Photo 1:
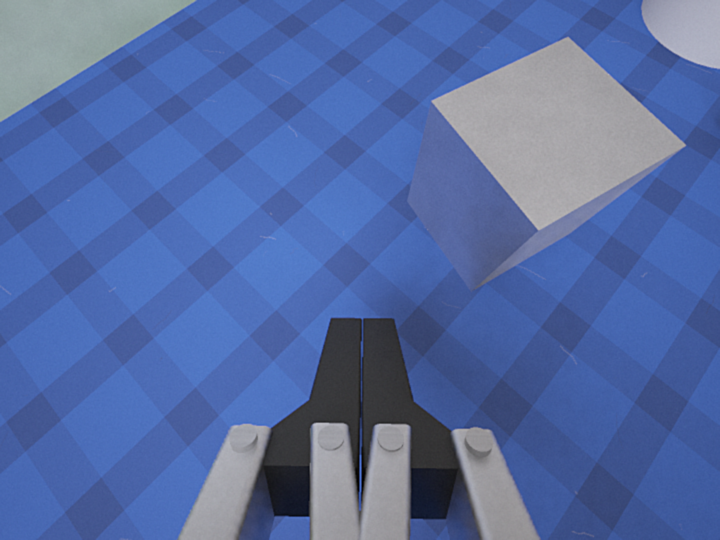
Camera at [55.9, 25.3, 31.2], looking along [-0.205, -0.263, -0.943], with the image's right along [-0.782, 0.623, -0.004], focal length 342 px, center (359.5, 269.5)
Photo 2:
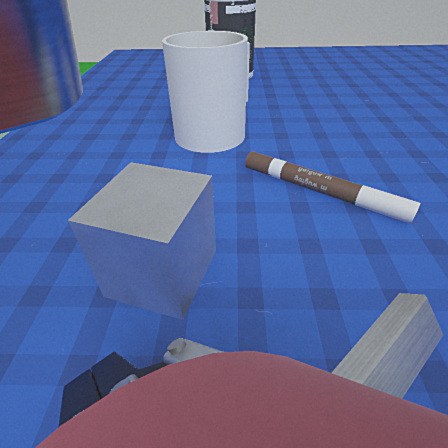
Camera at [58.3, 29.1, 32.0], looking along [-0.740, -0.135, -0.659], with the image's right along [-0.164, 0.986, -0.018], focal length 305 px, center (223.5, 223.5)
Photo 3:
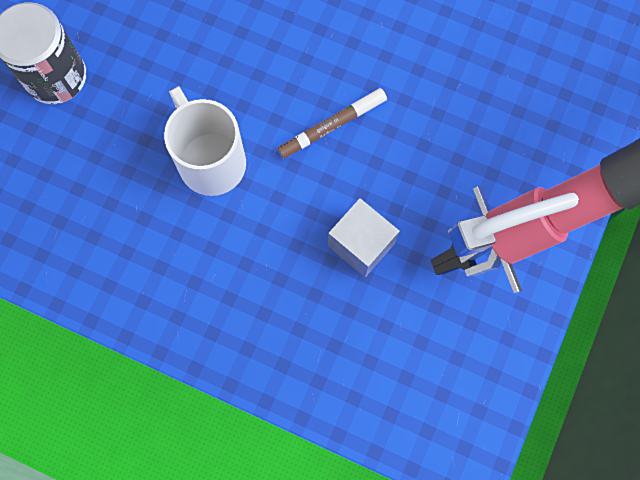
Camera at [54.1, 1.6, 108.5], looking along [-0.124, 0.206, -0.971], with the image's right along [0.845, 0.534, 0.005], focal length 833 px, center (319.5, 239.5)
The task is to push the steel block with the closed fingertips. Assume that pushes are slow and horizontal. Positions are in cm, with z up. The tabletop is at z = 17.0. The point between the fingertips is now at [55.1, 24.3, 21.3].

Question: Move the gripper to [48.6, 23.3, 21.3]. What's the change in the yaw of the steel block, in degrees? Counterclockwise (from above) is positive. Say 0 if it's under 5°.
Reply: 0
